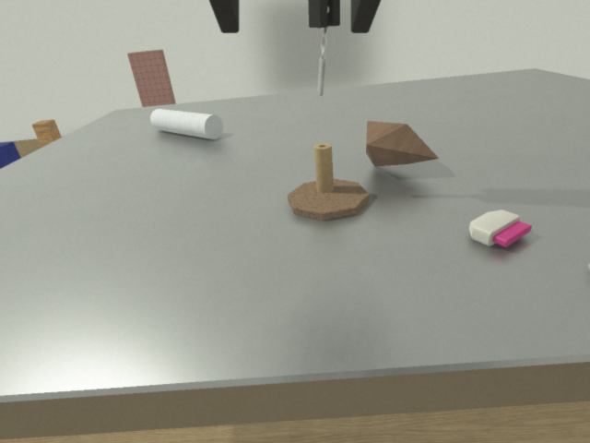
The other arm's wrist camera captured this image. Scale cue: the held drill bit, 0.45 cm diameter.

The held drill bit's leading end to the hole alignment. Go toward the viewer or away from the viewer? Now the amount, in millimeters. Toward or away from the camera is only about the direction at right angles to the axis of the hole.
Can't tell exactly from this view: probably between 10 mm toward and 1 mm away. A closer look or another angle would help.

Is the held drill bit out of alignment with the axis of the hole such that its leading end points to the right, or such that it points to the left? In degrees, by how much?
8 degrees left

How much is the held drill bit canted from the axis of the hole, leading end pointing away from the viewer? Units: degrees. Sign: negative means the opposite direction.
-2

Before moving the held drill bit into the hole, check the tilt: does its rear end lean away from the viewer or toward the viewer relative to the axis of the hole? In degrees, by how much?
2 degrees away
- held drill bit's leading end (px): x=320, y=95
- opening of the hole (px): x=322, y=145
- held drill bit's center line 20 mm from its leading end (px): x=322, y=66
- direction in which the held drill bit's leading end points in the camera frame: [-0.04, 0.89, 0.45]

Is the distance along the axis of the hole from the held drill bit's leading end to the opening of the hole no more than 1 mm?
no
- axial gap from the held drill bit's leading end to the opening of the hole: 37 mm
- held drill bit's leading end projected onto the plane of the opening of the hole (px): x=323, y=144
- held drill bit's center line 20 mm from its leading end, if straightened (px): x=318, y=66
